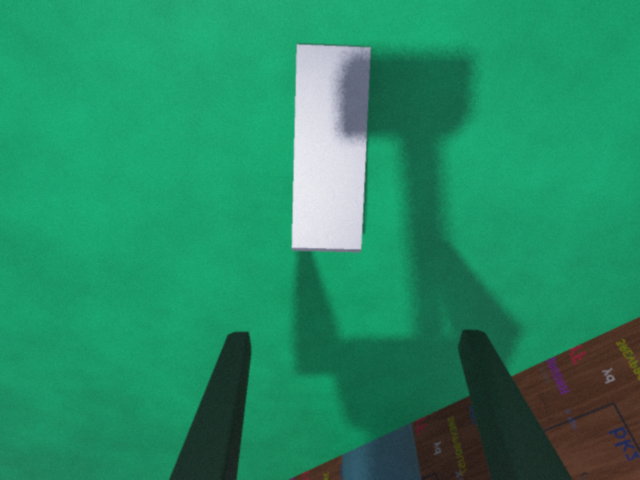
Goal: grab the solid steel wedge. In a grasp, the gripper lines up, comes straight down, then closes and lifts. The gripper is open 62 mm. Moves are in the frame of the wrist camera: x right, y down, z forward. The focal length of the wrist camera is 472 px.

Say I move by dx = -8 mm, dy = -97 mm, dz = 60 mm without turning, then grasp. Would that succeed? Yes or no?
No

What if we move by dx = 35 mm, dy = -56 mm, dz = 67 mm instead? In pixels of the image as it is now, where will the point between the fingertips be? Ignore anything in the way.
(424, 178)

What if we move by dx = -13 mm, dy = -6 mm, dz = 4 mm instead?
(311, 318)

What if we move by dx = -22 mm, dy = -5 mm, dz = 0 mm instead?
(279, 322)

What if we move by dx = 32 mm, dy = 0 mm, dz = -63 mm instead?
(584, 420)

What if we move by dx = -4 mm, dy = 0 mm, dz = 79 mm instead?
(333, 303)

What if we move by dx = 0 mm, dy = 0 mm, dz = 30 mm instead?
(348, 321)

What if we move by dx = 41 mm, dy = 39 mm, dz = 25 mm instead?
(468, 436)

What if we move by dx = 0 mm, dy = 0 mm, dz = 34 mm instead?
(348, 320)
